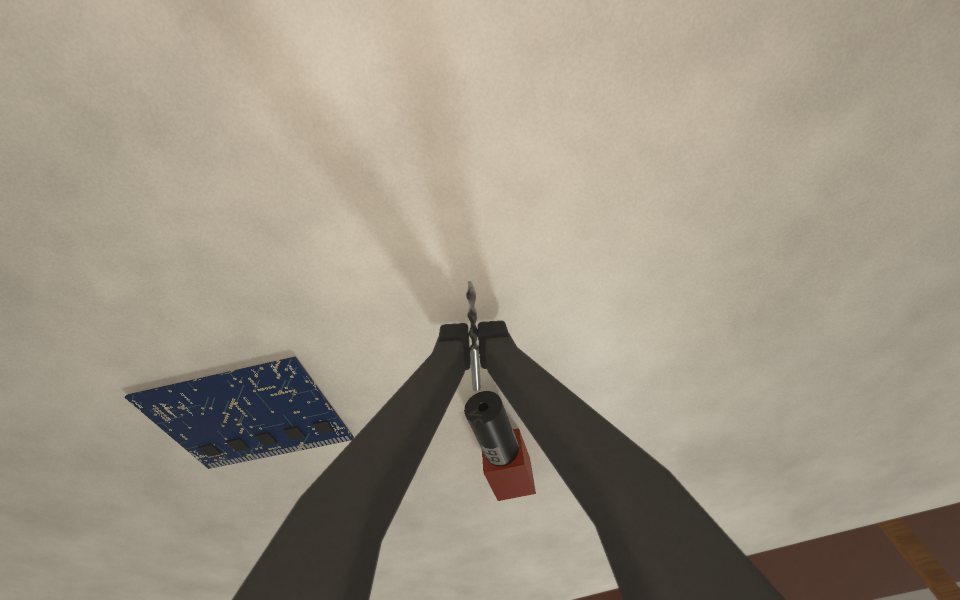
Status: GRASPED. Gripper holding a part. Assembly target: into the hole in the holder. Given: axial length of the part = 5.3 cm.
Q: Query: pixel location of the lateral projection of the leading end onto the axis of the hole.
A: (476, 392)
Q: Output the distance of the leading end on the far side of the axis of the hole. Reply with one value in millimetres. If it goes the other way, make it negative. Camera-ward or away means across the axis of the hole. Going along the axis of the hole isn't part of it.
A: 2.3
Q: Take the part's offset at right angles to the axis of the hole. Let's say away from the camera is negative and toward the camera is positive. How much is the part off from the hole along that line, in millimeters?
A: -2.3 mm
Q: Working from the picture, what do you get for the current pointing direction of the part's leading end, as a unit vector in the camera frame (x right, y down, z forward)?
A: [0.04, 0.79, 0.61]
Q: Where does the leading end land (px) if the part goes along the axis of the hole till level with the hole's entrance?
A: (482, 402)
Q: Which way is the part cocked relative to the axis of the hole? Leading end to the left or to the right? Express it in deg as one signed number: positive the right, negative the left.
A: -13
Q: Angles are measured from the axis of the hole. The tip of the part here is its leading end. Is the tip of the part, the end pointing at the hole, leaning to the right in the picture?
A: No
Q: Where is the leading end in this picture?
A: (476, 388)
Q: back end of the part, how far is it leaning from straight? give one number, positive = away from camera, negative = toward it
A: -4°
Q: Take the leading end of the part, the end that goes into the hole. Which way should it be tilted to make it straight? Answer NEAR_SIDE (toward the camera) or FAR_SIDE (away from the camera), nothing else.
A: NEAR_SIDE
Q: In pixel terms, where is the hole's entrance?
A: (482, 406)
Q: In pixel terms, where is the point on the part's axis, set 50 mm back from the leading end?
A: (470, 289)
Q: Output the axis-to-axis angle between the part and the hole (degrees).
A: 14 degrees
